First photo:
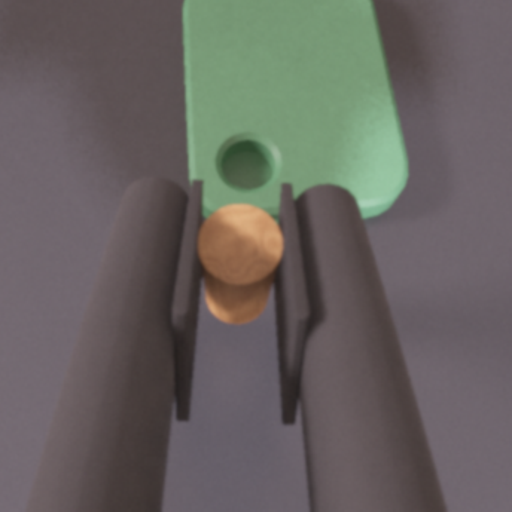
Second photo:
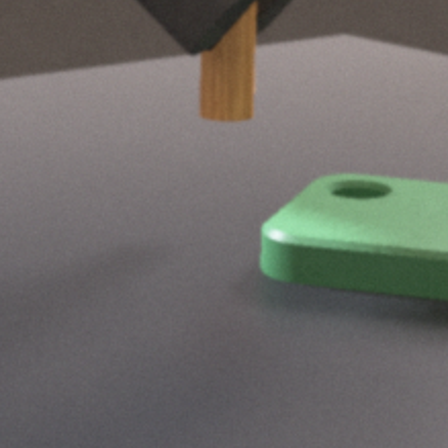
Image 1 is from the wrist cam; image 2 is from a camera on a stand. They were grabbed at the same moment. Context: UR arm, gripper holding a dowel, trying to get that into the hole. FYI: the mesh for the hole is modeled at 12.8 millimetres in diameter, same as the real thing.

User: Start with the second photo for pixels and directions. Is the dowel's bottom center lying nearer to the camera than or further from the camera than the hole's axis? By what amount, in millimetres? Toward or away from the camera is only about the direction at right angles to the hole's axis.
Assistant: 15.3 mm further
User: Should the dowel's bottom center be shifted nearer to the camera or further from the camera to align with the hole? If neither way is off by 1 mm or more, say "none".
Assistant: Nearer
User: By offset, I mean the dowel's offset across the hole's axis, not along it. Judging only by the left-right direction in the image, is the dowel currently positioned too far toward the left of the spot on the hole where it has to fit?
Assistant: Yes
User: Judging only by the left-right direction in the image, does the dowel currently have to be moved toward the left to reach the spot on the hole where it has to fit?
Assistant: No
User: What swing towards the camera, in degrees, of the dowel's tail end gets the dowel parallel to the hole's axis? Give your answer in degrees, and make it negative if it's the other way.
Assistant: 0.4
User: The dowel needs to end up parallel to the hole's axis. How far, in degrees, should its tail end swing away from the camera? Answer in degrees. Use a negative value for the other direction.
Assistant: -0.4
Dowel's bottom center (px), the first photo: [237, 293]
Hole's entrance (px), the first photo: [248, 162]
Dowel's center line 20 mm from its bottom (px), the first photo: [238, 269]
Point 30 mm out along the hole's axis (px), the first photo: [254, 101]
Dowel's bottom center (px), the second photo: [226, 115]
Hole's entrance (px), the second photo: [358, 189]
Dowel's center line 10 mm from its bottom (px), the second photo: [227, 74]
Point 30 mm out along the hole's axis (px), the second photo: [363, 62]
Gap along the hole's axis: 12.9 mm
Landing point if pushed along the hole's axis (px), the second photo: [226, 168]
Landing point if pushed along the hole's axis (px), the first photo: [235, 305]
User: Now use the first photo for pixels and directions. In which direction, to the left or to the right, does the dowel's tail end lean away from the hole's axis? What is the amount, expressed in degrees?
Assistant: 0.6° left
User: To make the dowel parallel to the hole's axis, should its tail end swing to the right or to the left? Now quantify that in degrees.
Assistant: 0.6° right
